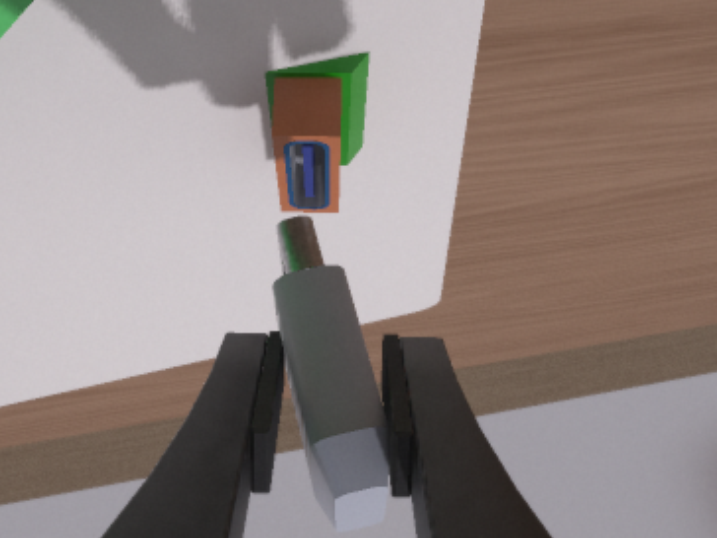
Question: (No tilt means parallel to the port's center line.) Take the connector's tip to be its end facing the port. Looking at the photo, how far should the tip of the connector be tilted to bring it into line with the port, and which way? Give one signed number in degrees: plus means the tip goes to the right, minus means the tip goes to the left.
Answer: 14.2°

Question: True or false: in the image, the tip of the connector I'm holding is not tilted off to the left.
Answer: False

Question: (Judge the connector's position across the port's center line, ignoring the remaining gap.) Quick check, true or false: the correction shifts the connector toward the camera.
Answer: False

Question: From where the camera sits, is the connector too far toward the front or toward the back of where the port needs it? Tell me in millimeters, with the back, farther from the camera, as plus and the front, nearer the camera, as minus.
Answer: -16.1 mm

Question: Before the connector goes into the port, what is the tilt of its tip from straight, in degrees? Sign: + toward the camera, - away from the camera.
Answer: -9.7°

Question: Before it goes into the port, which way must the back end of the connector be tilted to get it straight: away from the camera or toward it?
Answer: The back end must be tilted 9.7° away from the camera.

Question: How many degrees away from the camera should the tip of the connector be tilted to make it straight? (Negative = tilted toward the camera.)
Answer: -9.7°

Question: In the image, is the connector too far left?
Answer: Yes

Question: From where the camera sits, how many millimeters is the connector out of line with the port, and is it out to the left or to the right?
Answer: 1.3 mm, to the left

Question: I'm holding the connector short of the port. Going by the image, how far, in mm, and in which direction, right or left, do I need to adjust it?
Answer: 1.3 mm, right
